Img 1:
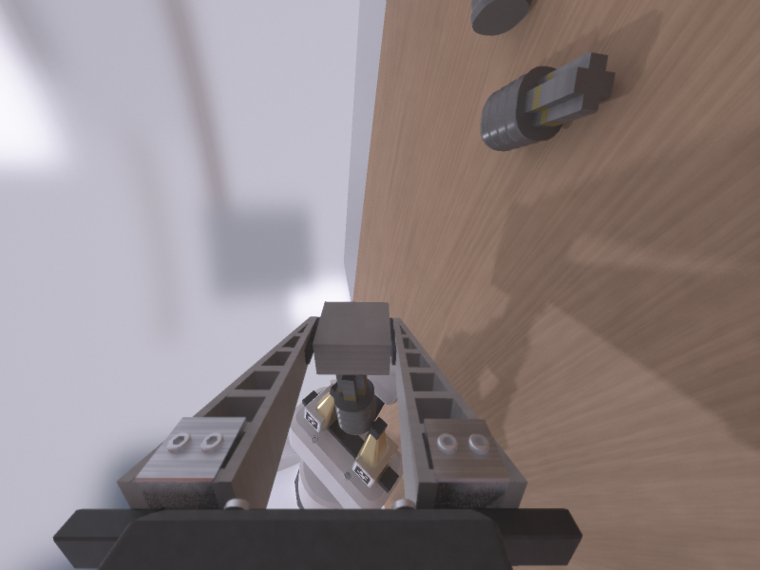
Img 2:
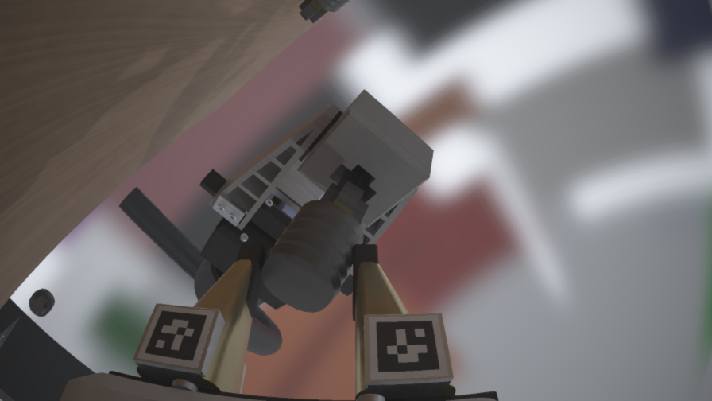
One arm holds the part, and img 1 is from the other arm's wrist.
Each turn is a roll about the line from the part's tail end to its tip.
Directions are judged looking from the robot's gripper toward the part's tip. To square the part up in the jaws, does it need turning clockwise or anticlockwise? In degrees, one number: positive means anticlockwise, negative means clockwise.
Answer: 28

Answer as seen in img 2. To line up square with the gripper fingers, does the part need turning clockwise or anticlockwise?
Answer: anticlockwise

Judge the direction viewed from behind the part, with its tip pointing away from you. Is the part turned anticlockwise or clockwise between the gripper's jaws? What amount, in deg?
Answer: clockwise, 28 degrees

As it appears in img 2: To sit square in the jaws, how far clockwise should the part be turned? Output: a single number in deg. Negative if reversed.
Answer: -28
